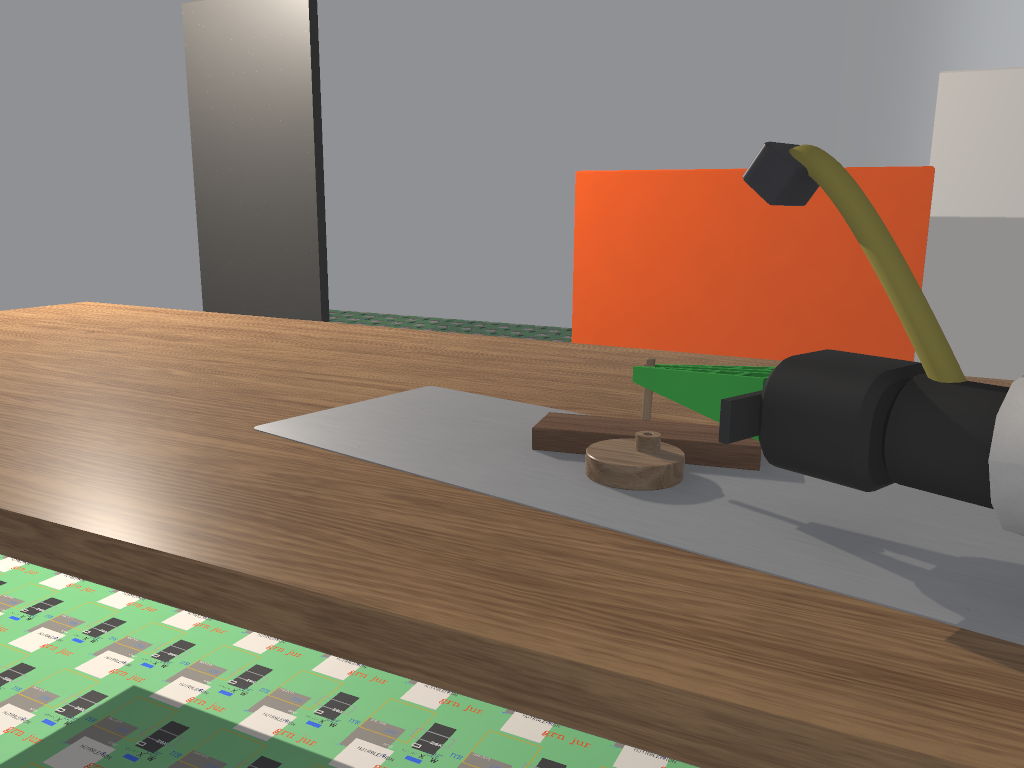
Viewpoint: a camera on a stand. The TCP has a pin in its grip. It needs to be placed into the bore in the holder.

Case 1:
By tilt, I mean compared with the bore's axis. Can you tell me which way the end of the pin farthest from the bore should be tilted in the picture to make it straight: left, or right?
Left
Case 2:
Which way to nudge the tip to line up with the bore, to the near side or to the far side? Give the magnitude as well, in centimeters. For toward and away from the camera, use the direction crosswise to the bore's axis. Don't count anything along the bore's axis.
Can't tell exactly from this view: probably between 0.7 cm to the near side and 0.4 cm to the far side. A closer look or another angle would help.
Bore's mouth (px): (648, 434)
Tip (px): (646, 419)
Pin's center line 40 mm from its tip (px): (650, 358)
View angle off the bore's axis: 75°
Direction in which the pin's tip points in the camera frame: [-0.03, 0.97, 0.24]
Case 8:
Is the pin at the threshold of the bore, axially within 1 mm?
No
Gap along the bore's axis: 0.9 cm
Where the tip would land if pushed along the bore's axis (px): (645, 433)
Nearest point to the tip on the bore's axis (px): (648, 420)
